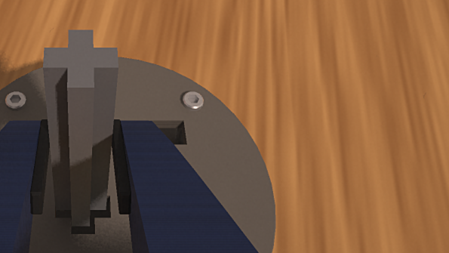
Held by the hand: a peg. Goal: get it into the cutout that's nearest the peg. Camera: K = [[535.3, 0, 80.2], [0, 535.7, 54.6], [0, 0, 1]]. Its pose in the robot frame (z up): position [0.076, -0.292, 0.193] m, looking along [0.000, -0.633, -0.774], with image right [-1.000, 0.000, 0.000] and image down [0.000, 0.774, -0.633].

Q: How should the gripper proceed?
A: It's lined up and straight, so slide it straight in.
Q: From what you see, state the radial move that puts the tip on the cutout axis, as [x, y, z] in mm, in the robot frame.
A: [-0.6, 0.0, 0.0]
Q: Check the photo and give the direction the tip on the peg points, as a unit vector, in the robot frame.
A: [0.00, 0.00, -1.00]
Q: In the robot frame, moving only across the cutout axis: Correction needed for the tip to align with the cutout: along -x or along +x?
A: -x
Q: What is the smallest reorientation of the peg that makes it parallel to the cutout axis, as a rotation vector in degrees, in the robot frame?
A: [0, 0, 0]
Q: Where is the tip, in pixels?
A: (80, 201)
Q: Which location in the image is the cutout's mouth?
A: (82, 206)
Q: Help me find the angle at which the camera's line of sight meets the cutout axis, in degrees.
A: 24 deg
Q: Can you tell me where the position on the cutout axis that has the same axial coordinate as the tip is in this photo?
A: (82, 201)
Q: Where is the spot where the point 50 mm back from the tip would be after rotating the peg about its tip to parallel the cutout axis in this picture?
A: (80, 99)
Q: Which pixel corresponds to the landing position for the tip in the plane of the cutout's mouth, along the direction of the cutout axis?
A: (80, 206)
